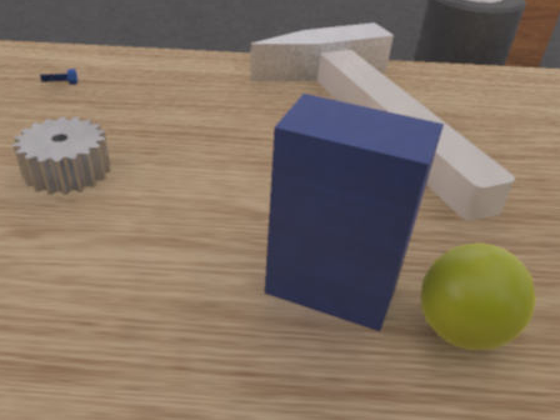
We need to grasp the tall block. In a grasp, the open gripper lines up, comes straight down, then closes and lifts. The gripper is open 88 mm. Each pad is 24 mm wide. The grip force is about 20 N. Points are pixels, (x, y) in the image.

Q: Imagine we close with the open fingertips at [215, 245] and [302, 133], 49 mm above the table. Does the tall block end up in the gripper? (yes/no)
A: yes
